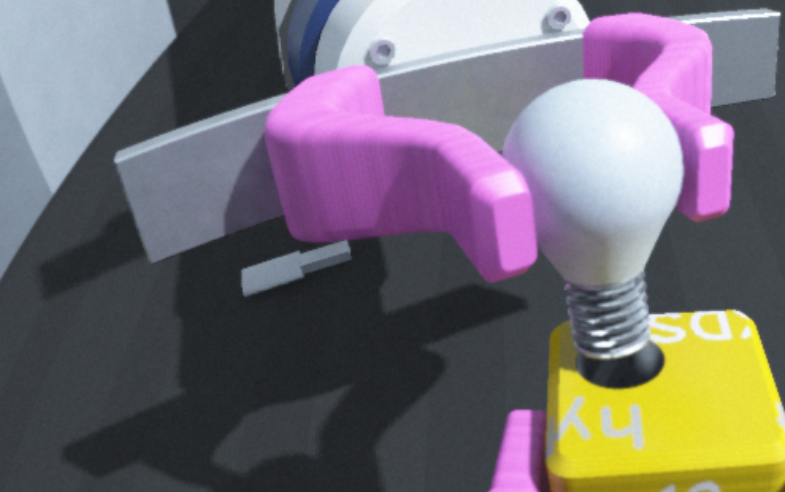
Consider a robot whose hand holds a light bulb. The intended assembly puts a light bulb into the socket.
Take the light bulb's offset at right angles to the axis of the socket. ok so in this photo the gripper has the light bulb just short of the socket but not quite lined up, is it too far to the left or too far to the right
too far to the left
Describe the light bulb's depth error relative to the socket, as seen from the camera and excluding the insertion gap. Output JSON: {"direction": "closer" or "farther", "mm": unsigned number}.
{"direction": "farther", "mm": 1.7}
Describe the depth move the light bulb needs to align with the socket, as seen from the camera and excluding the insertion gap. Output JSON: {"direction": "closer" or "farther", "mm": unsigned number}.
{"direction": "closer", "mm": 1.7}
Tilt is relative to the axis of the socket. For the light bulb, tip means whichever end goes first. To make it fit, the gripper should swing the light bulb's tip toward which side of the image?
Left
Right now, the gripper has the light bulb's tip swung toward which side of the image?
Right
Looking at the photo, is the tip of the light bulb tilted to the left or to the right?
To the right.
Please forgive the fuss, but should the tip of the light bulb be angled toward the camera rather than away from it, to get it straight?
No
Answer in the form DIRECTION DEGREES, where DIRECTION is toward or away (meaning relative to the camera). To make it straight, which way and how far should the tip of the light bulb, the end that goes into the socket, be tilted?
away 7
